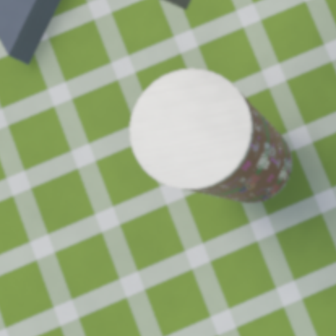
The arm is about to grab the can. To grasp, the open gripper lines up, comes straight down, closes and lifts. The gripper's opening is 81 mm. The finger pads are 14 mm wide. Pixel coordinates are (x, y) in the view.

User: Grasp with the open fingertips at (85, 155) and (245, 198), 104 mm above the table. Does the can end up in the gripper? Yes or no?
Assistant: No
